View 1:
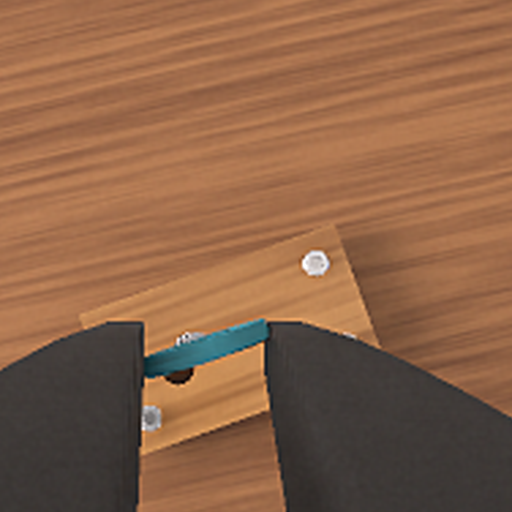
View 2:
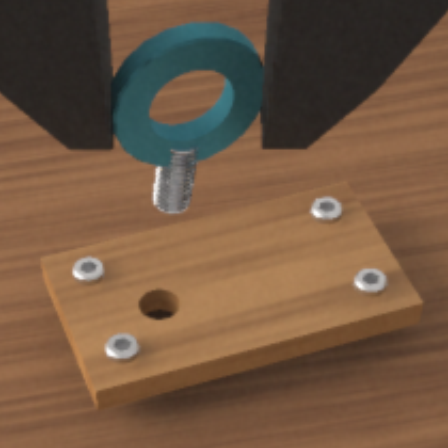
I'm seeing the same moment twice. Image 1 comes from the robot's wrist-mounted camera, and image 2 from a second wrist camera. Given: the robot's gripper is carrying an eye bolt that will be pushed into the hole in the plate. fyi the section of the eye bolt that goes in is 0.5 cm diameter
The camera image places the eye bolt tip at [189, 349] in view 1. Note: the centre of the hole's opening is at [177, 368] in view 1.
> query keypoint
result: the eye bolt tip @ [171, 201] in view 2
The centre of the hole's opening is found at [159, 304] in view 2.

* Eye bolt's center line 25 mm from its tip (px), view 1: [214, 348]
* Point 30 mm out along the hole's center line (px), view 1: [178, 362]
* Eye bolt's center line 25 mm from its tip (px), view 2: [196, 41]
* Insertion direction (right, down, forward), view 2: [0.02, 0.58, 0.81]
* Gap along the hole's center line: 16.3 mm
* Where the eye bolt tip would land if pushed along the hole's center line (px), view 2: [172, 291]
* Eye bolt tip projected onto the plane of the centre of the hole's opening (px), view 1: [188, 353]
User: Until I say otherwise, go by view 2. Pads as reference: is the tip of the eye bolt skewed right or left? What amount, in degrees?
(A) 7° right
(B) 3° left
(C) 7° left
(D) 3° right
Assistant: C
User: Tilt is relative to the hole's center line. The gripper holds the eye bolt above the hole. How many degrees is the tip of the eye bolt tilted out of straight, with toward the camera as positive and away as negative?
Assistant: -3°
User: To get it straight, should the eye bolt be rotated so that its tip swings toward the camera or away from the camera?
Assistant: Toward the camera
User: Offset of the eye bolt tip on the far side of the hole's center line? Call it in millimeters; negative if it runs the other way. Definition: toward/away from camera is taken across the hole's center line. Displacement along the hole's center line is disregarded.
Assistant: +2.5
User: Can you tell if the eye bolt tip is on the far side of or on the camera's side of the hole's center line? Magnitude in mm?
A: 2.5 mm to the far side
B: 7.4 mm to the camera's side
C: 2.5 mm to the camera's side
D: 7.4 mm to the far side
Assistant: A
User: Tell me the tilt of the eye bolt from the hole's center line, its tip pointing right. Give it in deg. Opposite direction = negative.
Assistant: -7
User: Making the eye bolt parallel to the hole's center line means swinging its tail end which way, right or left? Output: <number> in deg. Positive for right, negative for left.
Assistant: -7
